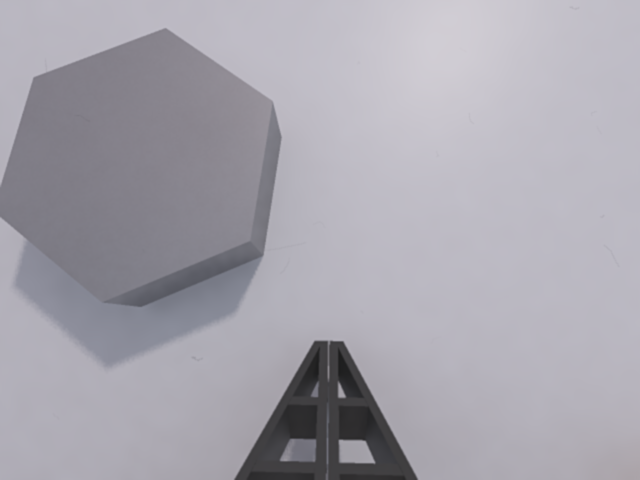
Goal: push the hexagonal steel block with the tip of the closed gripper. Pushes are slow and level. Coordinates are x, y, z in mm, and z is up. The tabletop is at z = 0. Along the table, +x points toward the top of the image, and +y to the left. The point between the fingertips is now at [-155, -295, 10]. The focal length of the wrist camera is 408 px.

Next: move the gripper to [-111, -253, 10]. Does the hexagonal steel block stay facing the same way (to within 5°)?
Yes
